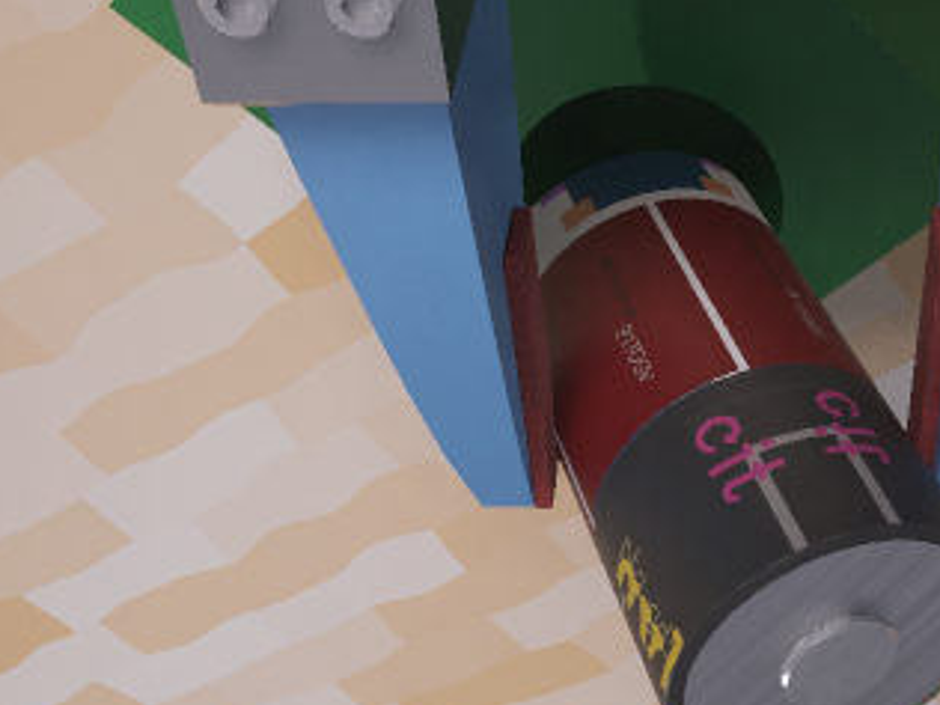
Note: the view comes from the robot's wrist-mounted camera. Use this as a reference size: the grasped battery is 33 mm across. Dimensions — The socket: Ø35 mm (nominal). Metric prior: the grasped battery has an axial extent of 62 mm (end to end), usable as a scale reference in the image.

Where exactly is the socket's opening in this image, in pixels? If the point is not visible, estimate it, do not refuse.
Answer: (645, 206)

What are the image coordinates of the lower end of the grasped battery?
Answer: (632, 269)

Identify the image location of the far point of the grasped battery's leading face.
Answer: (622, 375)

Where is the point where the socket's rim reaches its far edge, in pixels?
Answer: (633, 311)

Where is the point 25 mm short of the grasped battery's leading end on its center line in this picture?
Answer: (703, 404)

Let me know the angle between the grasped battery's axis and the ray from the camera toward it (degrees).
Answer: 40.5

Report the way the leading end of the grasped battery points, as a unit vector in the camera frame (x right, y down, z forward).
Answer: [-0.35, -0.65, 0.68]

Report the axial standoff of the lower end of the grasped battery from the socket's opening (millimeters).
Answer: 14.9

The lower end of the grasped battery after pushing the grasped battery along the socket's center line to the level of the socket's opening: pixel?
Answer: (640, 197)

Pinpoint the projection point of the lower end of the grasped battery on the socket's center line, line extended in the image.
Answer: (637, 278)

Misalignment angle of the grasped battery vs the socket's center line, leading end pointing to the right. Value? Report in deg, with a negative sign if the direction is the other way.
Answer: -21.7

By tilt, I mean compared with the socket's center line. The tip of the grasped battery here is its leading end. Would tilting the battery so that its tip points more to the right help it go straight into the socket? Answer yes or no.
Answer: yes

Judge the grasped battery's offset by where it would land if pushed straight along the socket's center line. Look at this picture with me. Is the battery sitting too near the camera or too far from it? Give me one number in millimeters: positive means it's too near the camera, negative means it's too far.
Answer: +1.2 mm

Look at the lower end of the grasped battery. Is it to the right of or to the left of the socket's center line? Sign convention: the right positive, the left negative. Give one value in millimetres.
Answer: -0.7

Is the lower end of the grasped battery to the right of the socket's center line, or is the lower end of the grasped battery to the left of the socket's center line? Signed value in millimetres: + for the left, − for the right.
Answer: 0.7

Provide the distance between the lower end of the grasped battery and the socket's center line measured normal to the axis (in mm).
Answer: 1.4
